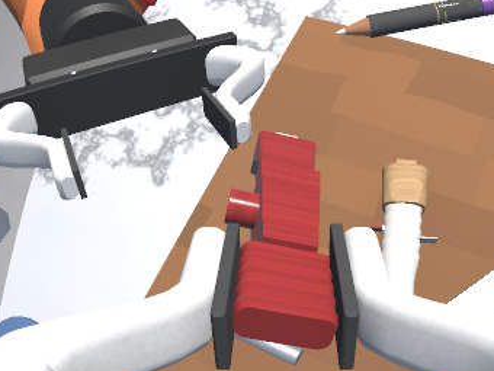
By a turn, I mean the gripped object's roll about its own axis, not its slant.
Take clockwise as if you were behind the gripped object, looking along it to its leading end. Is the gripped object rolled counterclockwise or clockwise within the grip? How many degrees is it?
Clockwise, 13 degrees

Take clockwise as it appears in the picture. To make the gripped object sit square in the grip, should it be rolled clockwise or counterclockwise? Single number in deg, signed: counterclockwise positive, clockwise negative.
13

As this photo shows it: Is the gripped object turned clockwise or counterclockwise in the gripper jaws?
Clockwise
